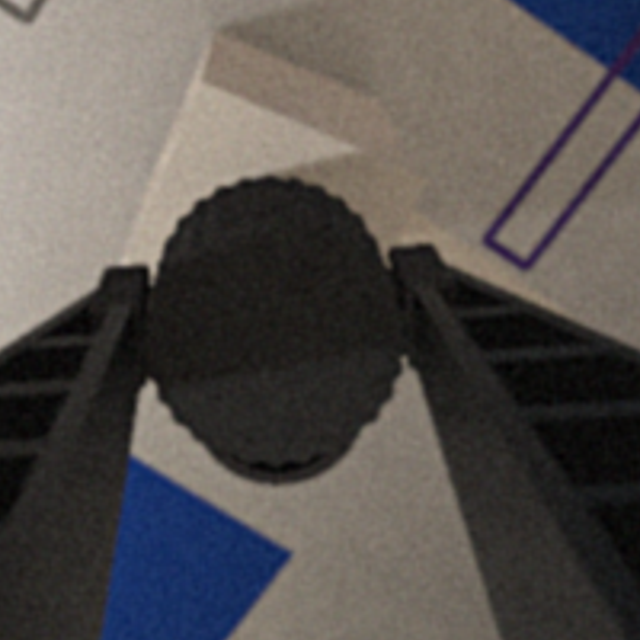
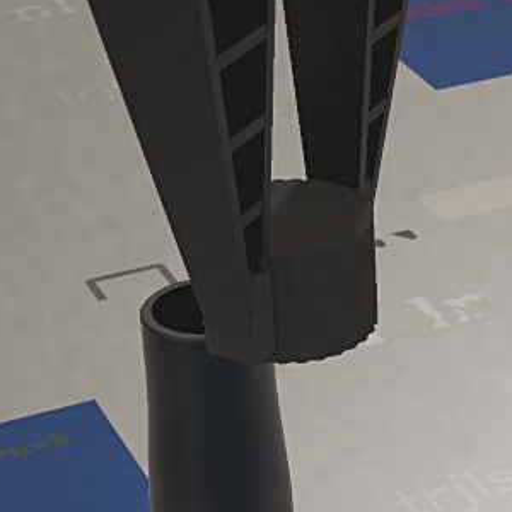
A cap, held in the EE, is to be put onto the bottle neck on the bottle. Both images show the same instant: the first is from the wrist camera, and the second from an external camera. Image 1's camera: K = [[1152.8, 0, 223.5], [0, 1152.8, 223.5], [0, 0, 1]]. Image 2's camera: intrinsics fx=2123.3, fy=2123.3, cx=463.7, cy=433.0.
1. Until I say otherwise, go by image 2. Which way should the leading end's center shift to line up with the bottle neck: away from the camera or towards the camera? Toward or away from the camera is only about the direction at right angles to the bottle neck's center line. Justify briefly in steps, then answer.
Image 2: leading end at [292, 320], bottle neck at [205, 307]
Image 1: leading end at [270, 286], bottle neck at [278, 409]
Let g be the gap along the axis, d the offset away from image 2's camera, and s the offset to the right in image 2
s ≈ 15.5 mm
In image 2 it looks -3.6 mm out along the axis: 0.88 g + 0.48 d - 0.01 s = -3.6
In image 1 it looks 0.1 mm across the axis (right is positive): -0.85 d - 0.53 s = 0.1
Solving: g = 1.4 mm, d = -9.8 mm
Answer: away
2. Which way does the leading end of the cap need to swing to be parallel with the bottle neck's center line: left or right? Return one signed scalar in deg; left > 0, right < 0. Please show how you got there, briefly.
Leading end at [292, 320]
20 mm back along its center line: [285, 220]
If it were straight, that would be at [287, 220]
The difference has a component of 1.2 px left
At about 5.8 px/mm, that's 1.2 / 5.8 = 0.2 mm
Its tail end leans asin(0.2 / 20) = 1° that way, so its leading end points right
Answer: 1
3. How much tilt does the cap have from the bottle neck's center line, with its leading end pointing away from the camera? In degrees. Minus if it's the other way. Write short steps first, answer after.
If it were straight, the cap would be seen about 61° from end-on
It's seen about 61° from end-on
Its tail end leans 61 - 61 = 0°
Answer: 0
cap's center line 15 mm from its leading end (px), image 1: [273, 327]
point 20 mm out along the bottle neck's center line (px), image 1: [283, 478]
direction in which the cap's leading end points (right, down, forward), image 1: [0.01, -0.27, 0.96]
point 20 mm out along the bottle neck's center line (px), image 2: [197, 208]
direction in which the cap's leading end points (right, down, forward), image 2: [0.02, 0.84, 0.54]
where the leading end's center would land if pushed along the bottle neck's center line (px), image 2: [293, 328]
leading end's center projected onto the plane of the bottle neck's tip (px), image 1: [270, 283]
